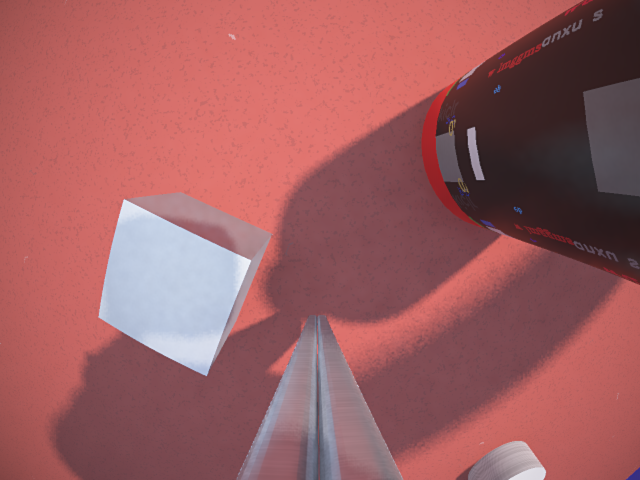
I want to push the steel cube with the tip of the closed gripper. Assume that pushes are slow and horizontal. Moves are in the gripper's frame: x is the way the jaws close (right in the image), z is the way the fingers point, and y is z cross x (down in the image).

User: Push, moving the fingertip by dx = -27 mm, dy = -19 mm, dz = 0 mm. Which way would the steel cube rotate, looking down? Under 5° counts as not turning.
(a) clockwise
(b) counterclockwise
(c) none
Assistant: b

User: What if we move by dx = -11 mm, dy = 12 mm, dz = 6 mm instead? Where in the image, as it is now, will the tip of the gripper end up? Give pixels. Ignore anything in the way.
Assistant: (287, 352)
